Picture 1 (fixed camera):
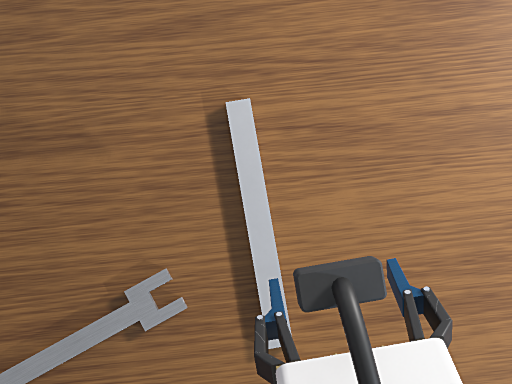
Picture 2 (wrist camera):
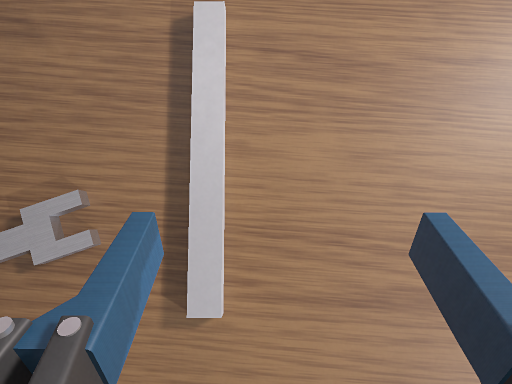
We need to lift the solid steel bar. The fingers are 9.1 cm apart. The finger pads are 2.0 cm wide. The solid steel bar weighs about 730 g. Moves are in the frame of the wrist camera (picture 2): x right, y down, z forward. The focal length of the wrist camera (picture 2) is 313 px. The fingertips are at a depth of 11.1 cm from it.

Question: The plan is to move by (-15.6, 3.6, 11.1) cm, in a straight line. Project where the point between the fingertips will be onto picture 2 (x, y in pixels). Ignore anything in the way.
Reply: (53, 264)

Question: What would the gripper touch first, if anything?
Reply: Nothing

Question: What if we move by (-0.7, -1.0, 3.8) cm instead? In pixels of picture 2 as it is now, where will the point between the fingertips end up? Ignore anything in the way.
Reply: (265, 203)

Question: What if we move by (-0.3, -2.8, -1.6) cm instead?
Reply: (283, 151)

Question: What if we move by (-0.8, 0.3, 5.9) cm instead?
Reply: (260, 226)
